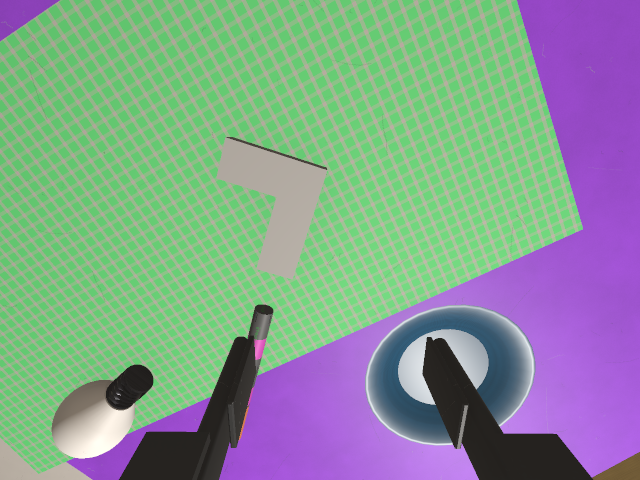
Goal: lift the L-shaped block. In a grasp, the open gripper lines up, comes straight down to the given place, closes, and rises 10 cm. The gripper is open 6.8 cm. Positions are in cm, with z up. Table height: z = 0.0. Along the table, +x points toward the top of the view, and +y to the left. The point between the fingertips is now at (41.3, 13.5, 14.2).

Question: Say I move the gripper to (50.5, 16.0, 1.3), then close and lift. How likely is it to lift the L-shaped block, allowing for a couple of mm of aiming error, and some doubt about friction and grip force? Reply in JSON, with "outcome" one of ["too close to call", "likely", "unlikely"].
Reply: {"outcome": "unlikely"}

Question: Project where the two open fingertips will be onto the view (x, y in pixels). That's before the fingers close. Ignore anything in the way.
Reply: (244, 122) and (343, 124)

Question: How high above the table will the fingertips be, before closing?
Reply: 1.3 cm
